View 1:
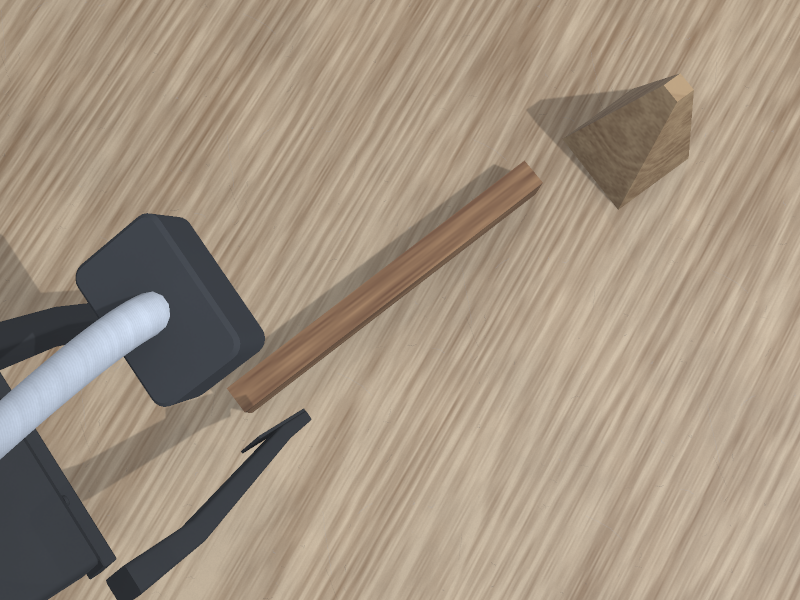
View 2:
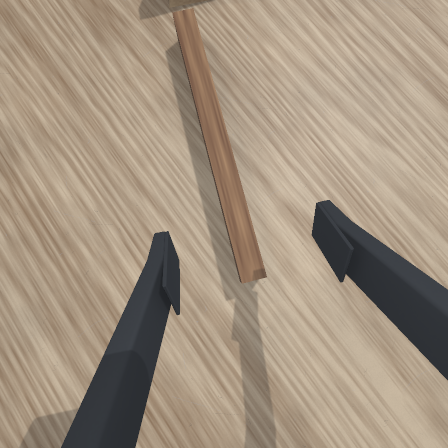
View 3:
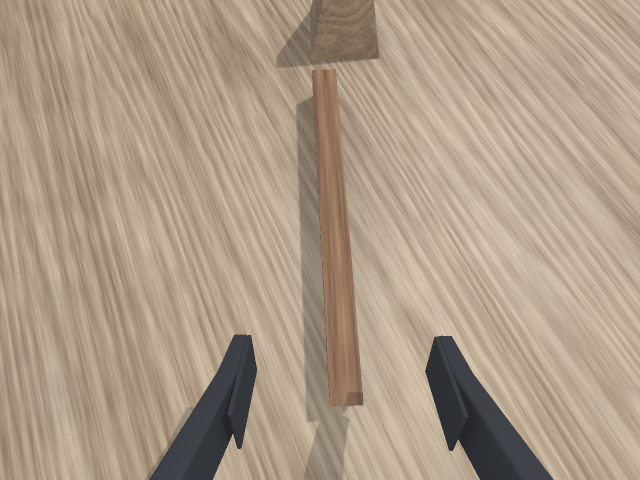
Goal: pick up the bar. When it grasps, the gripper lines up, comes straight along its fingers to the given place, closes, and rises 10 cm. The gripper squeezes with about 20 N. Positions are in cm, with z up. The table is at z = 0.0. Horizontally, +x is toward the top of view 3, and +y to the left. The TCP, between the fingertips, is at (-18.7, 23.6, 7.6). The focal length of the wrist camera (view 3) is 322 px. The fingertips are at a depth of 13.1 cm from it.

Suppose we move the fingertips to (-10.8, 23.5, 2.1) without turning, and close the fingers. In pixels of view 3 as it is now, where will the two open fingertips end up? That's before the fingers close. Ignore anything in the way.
(280, 220) and (390, 221)

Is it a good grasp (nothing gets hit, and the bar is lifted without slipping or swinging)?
Yes

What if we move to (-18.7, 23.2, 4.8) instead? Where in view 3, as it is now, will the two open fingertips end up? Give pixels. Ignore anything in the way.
(273, 351) and (418, 351)

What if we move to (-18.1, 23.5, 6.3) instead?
(263, 337) and (421, 338)

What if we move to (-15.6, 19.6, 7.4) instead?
(349, 278) and (510, 279)

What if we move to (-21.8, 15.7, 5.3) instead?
(437, 427) and (598, 428)
